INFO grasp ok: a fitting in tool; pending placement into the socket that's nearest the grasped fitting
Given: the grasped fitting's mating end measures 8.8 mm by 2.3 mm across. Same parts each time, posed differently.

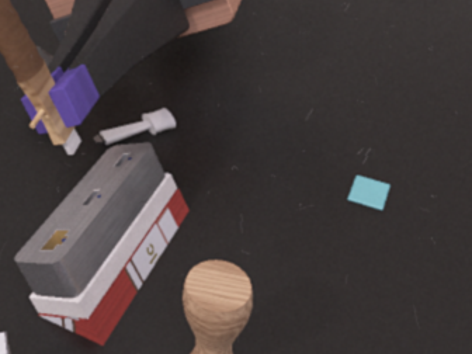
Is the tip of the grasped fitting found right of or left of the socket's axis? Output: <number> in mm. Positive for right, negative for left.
+4
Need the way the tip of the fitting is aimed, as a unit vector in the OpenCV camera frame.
[0.40, 0.79, 0.47]
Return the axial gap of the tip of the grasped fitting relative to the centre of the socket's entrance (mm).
23

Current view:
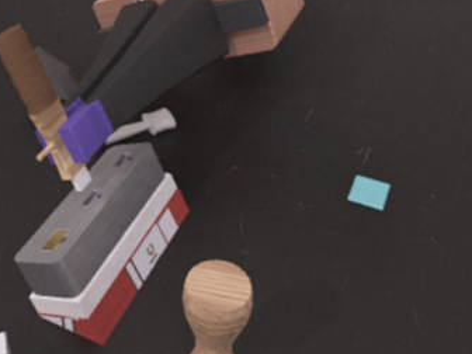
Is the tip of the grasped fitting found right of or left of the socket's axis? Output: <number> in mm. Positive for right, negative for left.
0
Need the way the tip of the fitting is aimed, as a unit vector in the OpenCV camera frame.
[0.40, 0.85, 0.33]
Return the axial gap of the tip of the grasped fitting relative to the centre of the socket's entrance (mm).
6

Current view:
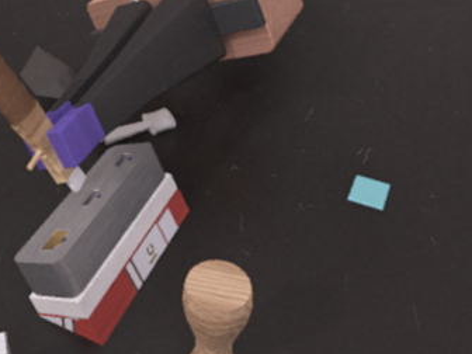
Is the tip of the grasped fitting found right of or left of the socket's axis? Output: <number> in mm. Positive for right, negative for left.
-1
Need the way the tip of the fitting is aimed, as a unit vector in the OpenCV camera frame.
[0.53, 0.75, 0.39]
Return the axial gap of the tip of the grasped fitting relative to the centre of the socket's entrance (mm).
10
